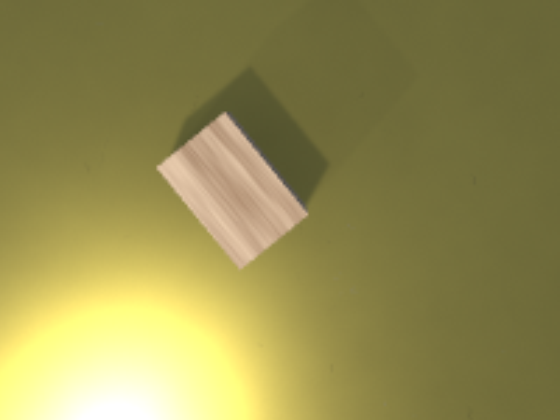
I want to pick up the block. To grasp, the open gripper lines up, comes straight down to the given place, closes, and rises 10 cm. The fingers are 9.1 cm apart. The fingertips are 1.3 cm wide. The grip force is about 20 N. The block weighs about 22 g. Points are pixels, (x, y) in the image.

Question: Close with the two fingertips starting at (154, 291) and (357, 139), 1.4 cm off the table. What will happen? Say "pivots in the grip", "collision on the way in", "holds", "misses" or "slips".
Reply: holds
